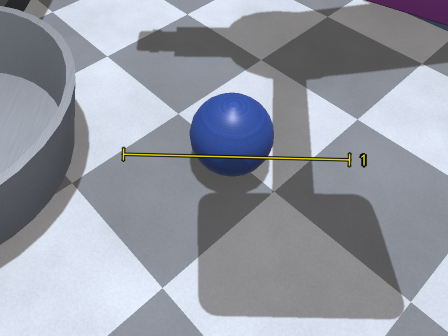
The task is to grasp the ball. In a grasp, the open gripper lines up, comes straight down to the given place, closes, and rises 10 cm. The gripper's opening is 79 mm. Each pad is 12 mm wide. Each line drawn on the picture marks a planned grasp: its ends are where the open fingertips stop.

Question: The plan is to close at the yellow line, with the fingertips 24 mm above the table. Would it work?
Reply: No.
